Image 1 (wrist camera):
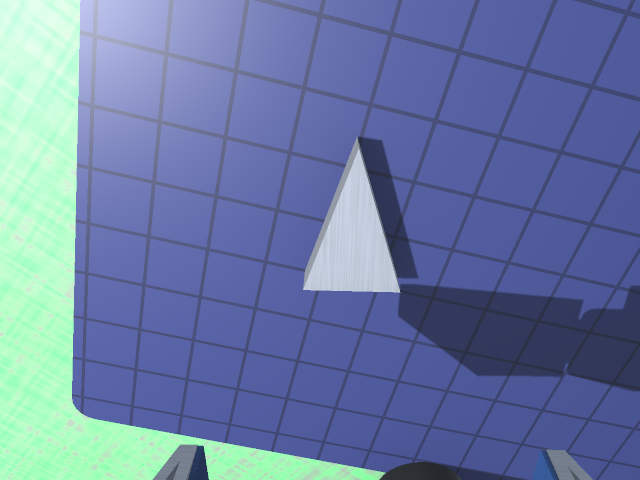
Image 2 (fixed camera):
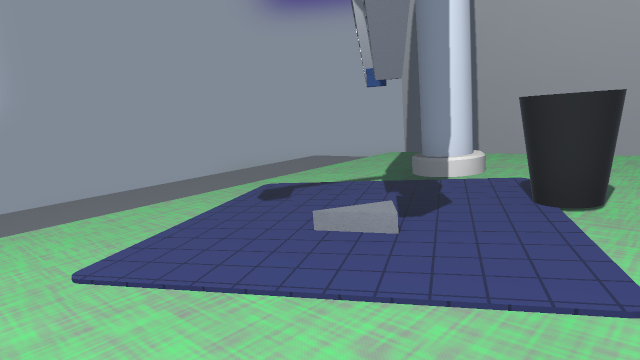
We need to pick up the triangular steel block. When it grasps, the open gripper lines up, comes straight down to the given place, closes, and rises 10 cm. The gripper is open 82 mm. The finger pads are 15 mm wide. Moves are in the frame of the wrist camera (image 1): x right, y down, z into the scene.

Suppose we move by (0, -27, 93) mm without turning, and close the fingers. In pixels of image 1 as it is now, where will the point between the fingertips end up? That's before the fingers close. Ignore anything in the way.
(348, 311)

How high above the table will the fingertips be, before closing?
8 mm

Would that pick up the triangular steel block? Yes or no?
No

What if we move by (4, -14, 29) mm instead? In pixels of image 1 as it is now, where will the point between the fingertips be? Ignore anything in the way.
(374, 382)

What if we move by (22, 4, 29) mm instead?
(432, 439)

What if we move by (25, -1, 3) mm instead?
(466, 458)

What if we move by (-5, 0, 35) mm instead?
(343, 420)
